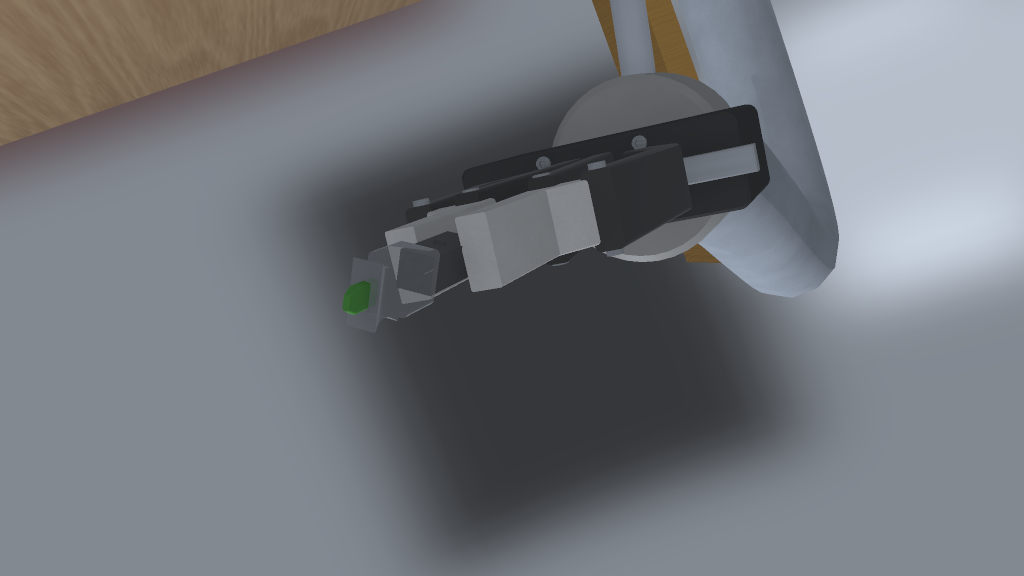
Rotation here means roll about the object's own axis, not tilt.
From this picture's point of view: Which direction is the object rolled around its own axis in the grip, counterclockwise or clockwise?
Clockwise
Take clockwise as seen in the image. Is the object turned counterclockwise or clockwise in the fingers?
Clockwise
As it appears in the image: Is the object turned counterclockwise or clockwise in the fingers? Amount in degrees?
Clockwise, 23°
